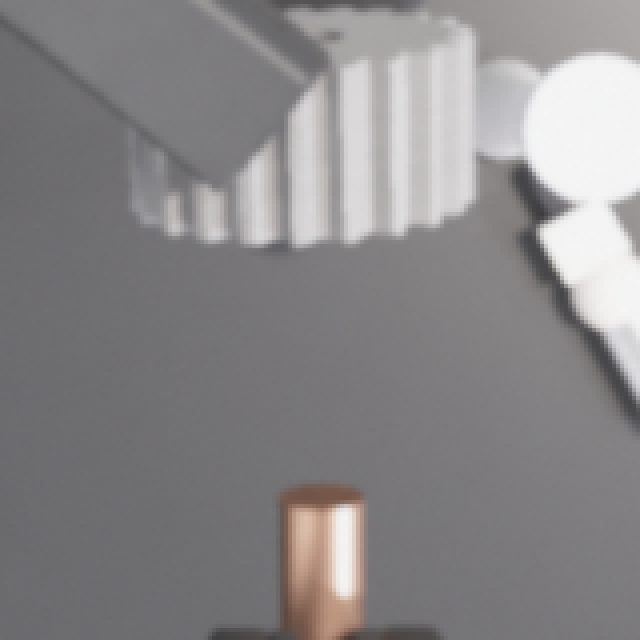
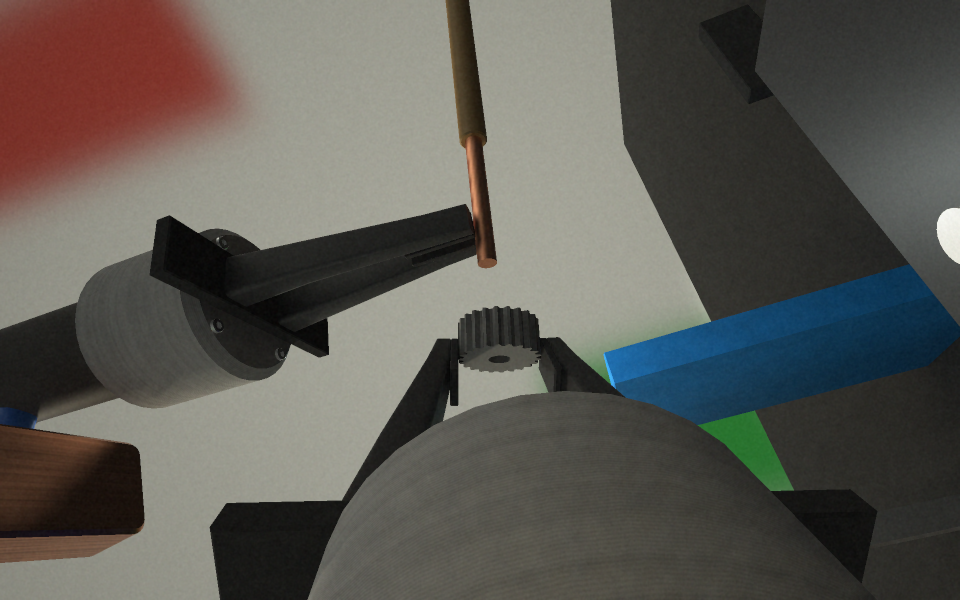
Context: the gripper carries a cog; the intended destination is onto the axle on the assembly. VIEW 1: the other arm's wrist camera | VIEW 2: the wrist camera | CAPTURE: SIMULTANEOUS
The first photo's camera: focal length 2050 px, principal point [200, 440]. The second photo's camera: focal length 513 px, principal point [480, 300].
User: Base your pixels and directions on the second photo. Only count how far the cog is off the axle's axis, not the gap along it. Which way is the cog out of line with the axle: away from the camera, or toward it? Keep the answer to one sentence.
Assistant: It is out of line toward the camera.
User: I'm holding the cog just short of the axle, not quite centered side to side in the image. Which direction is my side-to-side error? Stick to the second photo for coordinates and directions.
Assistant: Rightward.
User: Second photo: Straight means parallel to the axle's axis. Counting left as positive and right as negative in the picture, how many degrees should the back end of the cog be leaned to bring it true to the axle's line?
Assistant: -4°
